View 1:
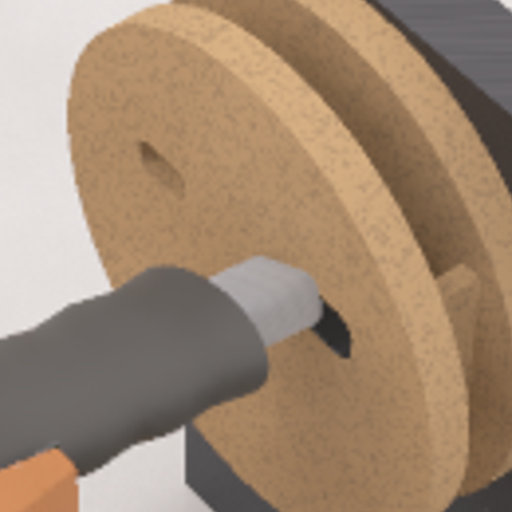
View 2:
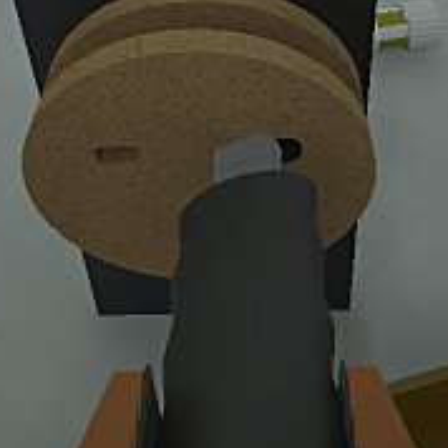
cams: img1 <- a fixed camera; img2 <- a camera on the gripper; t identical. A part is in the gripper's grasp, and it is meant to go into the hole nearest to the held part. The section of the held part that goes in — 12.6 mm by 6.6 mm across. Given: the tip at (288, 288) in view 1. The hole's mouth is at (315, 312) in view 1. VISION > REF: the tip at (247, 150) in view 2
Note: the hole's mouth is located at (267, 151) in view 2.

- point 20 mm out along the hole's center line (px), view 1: (181, 393)
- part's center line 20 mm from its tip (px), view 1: (154, 352)
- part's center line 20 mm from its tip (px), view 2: (247, 243)
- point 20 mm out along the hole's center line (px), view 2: (271, 253)
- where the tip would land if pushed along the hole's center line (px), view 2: (247, 146)
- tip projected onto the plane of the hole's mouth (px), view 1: (294, 284)
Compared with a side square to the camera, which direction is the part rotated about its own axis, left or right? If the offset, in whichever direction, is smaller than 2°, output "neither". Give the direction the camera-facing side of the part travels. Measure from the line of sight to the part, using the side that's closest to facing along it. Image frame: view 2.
left
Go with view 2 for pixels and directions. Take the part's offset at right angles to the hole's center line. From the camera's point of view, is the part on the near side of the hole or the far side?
The near side.
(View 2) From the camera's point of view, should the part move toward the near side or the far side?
Toward the far side.
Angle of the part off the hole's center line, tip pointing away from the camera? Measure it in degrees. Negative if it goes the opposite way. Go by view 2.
8
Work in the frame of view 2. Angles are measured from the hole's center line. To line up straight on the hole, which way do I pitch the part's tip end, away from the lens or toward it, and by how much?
Toward the lens, 8°
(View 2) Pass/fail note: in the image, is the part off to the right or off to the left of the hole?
Off to the left
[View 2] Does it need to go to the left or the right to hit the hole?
right
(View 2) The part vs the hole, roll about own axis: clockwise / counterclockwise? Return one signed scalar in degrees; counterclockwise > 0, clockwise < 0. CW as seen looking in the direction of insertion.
25
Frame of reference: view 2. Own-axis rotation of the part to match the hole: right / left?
right
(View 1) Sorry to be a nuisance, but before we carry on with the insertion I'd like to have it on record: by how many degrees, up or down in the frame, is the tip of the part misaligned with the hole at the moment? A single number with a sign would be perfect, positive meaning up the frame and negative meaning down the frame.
-4°
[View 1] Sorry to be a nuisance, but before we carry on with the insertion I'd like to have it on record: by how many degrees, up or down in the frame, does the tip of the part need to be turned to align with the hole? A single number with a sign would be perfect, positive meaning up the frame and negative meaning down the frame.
+4°
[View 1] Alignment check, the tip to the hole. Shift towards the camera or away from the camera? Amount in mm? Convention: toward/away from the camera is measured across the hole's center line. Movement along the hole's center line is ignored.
1 mm towards
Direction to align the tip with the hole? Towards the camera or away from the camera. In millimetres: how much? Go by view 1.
1 mm towards
